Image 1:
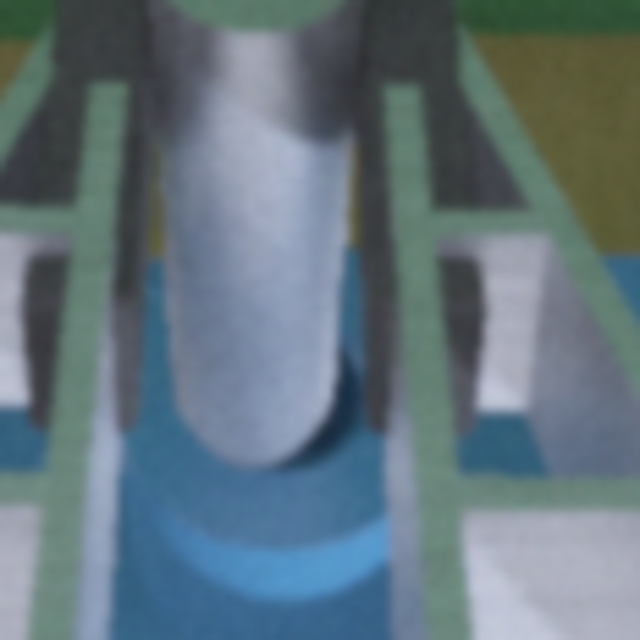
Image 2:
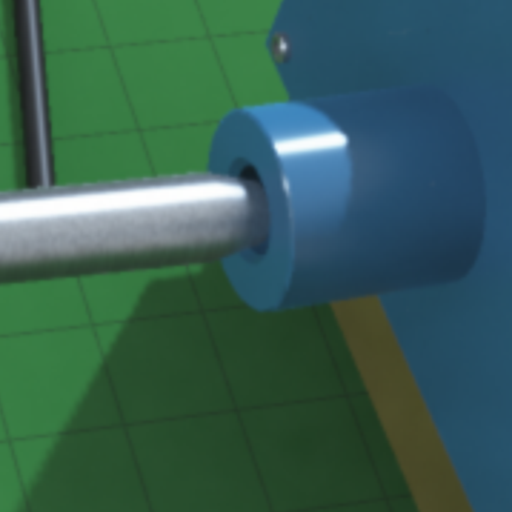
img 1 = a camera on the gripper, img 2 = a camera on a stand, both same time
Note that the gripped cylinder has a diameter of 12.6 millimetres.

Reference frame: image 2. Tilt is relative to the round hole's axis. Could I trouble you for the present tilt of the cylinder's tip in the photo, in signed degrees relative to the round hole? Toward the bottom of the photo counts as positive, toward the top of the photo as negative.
+2°
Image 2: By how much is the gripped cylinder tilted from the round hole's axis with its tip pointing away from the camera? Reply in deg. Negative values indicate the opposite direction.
0
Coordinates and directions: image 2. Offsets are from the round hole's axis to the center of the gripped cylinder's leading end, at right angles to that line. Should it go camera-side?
No.
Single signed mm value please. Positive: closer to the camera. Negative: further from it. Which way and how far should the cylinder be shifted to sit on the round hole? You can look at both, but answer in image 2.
-4
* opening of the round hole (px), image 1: [283, 385]
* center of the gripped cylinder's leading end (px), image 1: [252, 419]
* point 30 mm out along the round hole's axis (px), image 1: [275, 199]
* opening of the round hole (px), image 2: [247, 211]
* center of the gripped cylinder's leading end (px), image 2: [256, 212]
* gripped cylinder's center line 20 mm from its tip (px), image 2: [121, 226]
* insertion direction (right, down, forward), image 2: [0.97, -0.14, 0.22]
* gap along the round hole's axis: 0 mm
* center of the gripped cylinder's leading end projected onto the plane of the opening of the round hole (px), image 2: [259, 212]
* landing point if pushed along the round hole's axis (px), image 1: [252, 421]
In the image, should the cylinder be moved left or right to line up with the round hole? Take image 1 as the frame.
Right
